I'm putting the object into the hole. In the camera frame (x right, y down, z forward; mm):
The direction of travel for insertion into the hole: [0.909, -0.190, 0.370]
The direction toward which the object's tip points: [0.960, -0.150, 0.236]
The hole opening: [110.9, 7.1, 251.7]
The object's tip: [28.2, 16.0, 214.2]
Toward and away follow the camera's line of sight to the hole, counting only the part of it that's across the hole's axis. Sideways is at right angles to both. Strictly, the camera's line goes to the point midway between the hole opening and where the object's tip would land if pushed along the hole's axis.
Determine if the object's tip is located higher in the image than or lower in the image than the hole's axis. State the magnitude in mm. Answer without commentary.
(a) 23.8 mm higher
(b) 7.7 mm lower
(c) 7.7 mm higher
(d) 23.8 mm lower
c
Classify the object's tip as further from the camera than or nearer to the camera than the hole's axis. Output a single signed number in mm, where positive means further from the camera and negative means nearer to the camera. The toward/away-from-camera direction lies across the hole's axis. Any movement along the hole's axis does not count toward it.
-5.2
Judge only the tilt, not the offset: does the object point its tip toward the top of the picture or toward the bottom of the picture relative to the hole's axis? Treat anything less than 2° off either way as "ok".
Down
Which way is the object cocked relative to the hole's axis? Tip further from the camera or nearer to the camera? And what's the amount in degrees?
8° nearer
